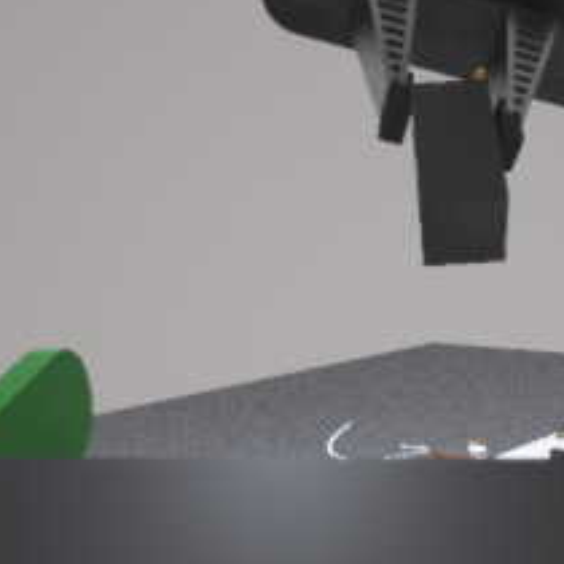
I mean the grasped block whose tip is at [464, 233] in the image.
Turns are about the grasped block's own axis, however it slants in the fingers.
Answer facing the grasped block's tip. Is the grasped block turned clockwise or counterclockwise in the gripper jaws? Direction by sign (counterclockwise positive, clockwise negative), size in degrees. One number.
17

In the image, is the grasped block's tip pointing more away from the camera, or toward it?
toward
